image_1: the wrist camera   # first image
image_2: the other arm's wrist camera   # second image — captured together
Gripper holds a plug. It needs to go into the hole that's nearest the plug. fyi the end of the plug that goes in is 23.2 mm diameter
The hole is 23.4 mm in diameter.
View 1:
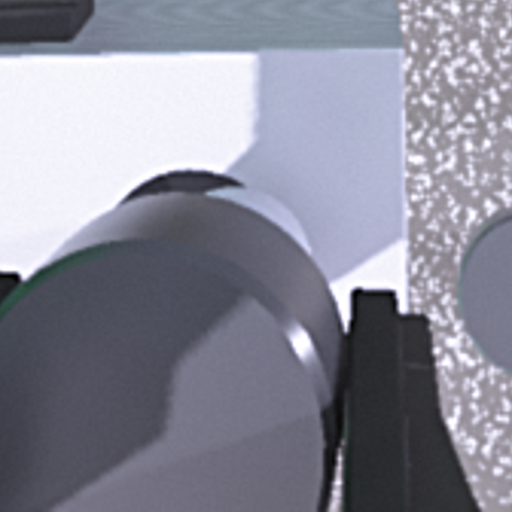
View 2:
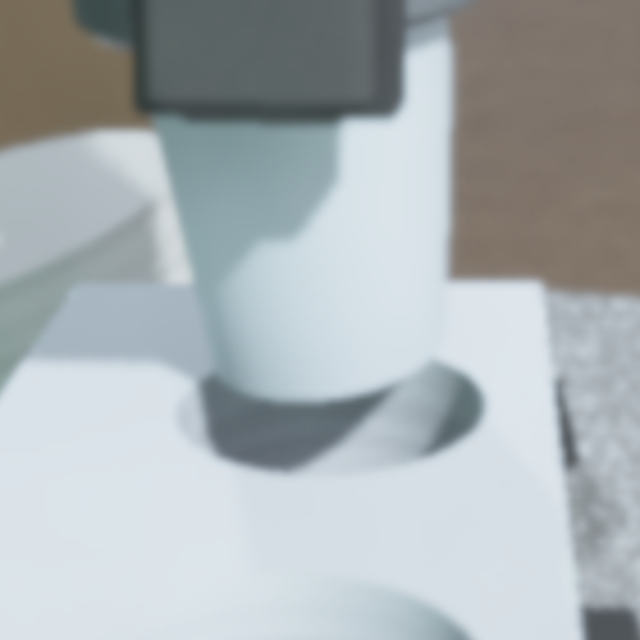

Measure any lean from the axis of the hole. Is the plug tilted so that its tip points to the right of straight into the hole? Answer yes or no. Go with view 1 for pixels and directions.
yes
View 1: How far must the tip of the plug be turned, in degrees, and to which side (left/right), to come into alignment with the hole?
5 degrees, left
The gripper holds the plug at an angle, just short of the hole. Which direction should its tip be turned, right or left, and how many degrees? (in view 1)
Left, 5 degrees
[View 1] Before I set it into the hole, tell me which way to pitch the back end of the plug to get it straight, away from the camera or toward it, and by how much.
Away from the camera by 4°
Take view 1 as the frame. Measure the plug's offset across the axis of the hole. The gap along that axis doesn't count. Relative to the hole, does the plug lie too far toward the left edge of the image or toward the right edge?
It lies too far toward the right edge.
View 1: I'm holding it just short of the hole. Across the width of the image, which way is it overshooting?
To the right.
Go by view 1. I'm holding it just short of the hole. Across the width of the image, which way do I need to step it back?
To the left.
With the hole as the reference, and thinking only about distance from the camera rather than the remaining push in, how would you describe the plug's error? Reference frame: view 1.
Closer to the camera than the target
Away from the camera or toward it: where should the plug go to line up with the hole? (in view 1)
Away from it
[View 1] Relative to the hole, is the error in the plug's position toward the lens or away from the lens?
Toward the lens
